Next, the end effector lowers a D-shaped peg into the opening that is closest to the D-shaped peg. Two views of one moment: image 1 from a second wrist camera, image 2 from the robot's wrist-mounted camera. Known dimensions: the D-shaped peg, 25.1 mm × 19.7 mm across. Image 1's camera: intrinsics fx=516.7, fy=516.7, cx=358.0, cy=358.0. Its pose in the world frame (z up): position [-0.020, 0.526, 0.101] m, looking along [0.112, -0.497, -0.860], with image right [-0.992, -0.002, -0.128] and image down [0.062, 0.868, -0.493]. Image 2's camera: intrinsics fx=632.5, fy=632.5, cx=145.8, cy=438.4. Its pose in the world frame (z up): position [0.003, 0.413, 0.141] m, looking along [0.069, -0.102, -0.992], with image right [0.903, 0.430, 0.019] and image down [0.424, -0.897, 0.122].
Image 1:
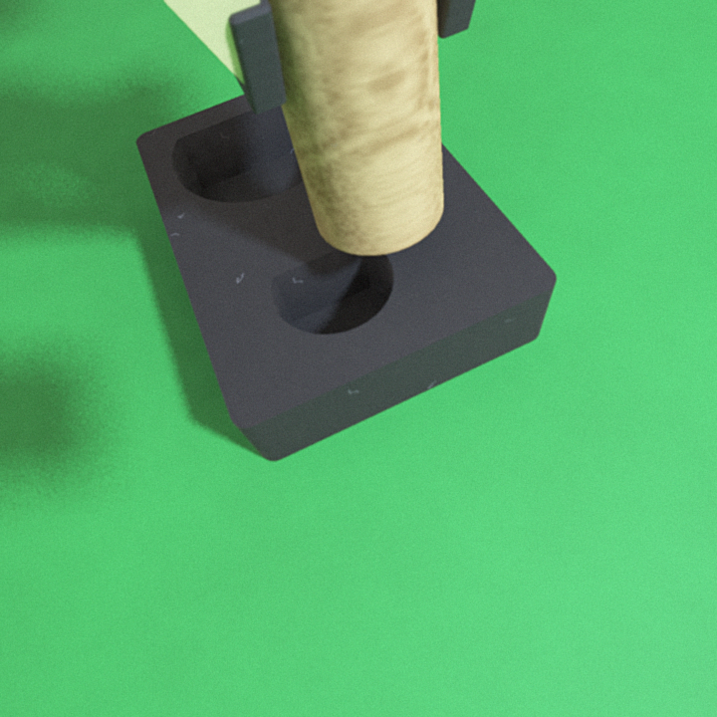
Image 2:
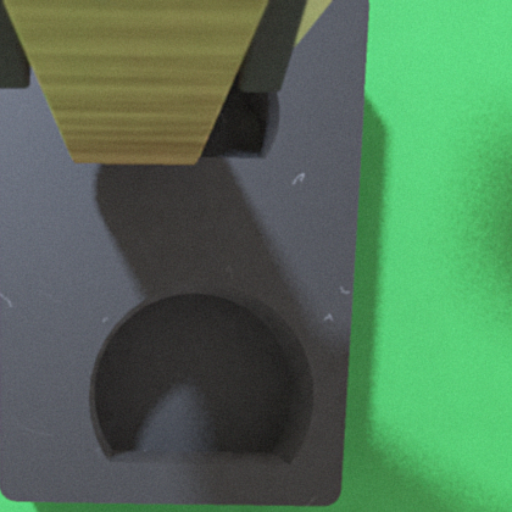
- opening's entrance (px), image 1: (331, 281)
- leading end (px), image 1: (378, 209)
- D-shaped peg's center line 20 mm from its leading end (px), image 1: (362, 113)
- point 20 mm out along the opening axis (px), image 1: (311, 209)
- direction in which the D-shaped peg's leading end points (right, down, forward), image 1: [0.16, 0.56, 0.82]
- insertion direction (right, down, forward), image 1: [0.13, 0.49, 0.86]
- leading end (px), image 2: (134, 118)
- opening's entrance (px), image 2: (210, 114)
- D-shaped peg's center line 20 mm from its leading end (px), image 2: (135, 76)
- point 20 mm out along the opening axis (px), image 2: (225, 63)
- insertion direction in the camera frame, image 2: [-0.02, -0.12, 0.99]
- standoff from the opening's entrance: 9.3 mm
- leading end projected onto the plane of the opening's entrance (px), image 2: (134, 138)
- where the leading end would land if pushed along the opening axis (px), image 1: (382, 241)
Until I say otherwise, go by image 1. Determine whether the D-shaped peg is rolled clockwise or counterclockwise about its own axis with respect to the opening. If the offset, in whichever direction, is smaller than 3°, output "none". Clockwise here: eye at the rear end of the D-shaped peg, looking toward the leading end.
none
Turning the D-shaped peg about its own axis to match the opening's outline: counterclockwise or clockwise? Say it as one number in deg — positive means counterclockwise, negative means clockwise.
-1
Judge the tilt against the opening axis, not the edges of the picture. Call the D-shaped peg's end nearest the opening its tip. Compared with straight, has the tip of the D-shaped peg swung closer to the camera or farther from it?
closer
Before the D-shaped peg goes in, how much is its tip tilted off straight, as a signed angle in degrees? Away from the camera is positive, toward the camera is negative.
-5°
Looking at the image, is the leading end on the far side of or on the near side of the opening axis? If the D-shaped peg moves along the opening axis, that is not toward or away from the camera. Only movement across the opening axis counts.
far side
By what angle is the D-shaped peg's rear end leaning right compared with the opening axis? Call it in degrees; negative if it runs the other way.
-1
